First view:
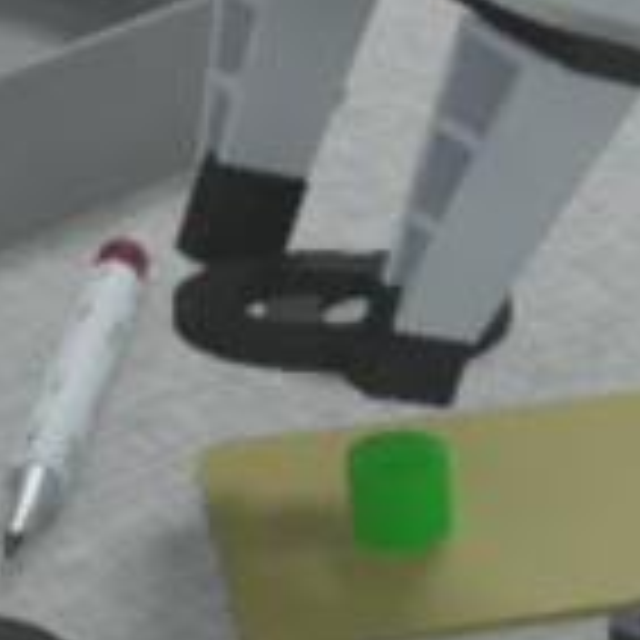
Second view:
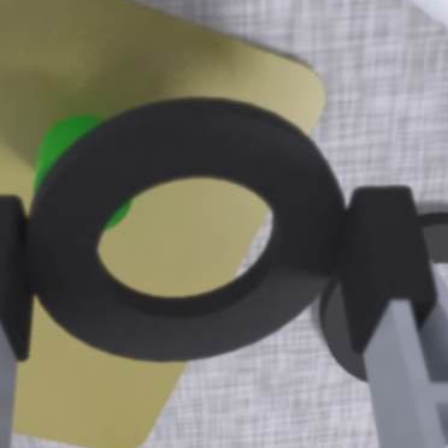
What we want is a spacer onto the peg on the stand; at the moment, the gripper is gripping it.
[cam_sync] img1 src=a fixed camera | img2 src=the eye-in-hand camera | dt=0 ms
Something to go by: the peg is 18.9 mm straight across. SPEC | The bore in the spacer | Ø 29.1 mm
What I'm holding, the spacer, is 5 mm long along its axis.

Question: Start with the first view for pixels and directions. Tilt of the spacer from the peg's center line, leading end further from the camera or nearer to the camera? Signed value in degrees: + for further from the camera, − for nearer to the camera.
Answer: -6
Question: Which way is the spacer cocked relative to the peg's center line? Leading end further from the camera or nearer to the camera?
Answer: nearer
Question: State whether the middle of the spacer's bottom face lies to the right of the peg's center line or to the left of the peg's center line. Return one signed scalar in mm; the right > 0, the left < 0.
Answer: -12.3
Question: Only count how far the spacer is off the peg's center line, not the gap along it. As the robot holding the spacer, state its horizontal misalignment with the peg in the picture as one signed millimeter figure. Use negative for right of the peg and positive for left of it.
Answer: +12.3 mm
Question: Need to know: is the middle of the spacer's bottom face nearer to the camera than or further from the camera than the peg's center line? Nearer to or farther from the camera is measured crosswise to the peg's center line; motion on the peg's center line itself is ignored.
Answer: further
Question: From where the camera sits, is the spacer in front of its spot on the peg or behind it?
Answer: behind
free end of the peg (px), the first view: (396, 454)
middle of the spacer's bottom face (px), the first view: (317, 322)
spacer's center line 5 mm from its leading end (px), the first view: (317, 296)
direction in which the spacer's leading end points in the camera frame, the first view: [-0.05, 0.91, 0.41]
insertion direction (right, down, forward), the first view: [-0.02, 0.86, 0.50]
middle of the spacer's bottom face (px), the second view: (184, 232)
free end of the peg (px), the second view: (83, 194)
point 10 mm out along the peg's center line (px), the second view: (81, 223)
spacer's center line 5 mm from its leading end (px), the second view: (189, 252)
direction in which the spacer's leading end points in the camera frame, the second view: [-0.13, -0.57, 0.81]
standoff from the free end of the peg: 20.9 mm
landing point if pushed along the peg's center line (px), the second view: (174, 169)
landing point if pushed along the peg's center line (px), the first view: (326, 425)
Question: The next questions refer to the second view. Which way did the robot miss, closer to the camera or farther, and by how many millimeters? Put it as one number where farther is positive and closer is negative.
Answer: -4.3 mm
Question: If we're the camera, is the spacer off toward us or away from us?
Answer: toward us
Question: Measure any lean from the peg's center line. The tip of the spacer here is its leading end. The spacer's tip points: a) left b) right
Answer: a
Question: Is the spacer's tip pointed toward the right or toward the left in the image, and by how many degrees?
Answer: Toward the left, 3°
